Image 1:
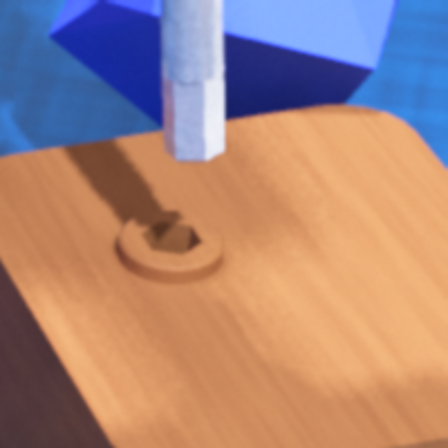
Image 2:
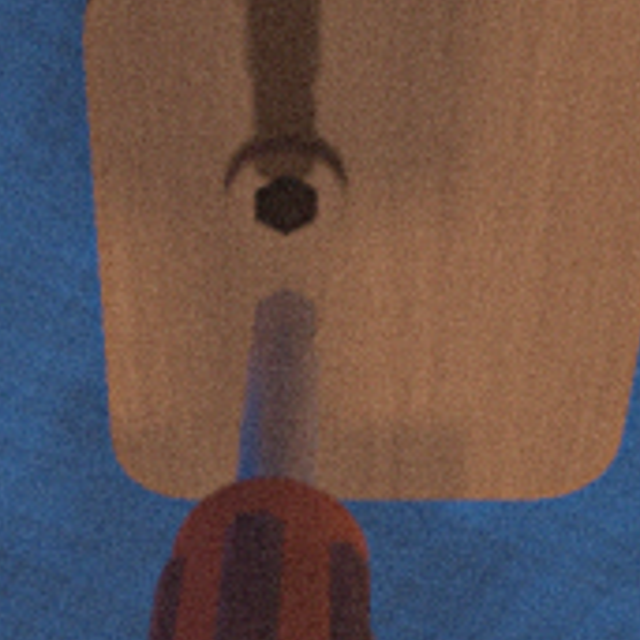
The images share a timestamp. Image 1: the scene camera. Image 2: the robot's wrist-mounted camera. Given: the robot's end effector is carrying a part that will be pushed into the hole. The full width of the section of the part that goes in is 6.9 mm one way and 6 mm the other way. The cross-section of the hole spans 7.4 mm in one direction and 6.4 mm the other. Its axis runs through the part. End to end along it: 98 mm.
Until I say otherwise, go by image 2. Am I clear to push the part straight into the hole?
Not yet. Swing the part's rear end 13 deg further from the camera, pivoting on its tip. Shift the part 3.6 mm nearer to the camera. Then guide it straight in.
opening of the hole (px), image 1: [171, 237]
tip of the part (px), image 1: [194, 153]
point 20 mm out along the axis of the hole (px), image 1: [189, 94]
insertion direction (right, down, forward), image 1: [0.03, 0.74, 0.67]
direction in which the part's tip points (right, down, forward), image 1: [0.12, 0.86, 0.49]
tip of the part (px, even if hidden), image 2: [285, 317]
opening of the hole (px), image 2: [286, 205]
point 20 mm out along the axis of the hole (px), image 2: [288, 323]
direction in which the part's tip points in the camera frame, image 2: [0.04, -0.60, 0.80]
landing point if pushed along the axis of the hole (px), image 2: [284, 235]
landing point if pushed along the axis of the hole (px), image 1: [181, 254]

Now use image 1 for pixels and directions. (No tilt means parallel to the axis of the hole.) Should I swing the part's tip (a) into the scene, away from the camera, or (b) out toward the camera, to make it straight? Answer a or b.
a

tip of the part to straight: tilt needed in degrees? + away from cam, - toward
+11°
